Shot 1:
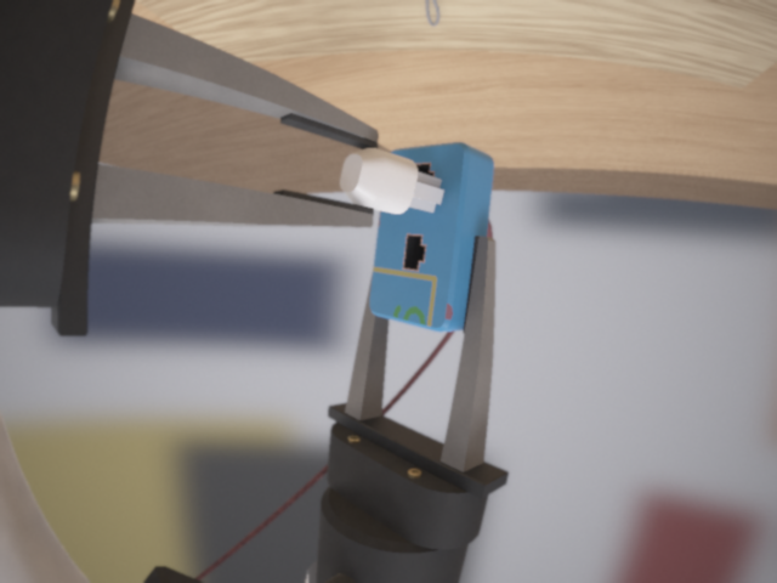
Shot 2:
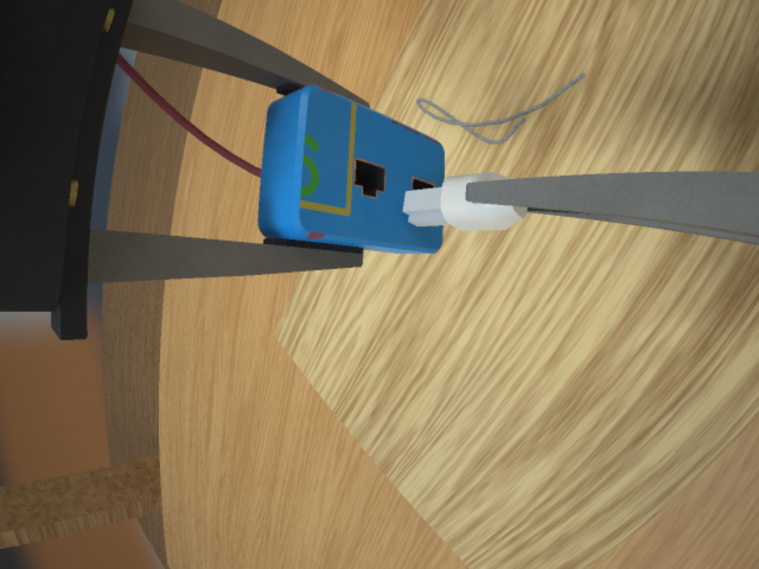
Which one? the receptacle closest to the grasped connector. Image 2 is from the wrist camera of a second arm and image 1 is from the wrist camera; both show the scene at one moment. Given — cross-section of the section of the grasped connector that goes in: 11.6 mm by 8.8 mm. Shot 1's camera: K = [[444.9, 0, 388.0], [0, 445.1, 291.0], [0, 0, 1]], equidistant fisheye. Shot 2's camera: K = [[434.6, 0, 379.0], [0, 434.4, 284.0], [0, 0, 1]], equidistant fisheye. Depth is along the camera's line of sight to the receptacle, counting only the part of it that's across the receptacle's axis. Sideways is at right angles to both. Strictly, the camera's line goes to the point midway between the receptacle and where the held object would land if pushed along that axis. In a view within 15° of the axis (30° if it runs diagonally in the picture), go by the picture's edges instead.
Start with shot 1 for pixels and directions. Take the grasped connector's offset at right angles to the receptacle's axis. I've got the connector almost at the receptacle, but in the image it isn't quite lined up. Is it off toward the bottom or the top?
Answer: bottom
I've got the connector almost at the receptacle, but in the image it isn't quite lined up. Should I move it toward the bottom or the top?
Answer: top
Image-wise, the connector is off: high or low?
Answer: Low
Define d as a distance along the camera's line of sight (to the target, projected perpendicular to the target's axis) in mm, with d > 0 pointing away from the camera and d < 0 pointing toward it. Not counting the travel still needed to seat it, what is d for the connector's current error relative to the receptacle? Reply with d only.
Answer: -7.0
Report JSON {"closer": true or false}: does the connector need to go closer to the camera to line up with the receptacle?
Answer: {"closer": false}
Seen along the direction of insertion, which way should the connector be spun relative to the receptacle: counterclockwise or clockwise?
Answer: It should be spun counterclockwise.
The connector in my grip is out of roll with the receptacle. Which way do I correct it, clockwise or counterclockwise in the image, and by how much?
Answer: Counterclockwise, by 9.7°.
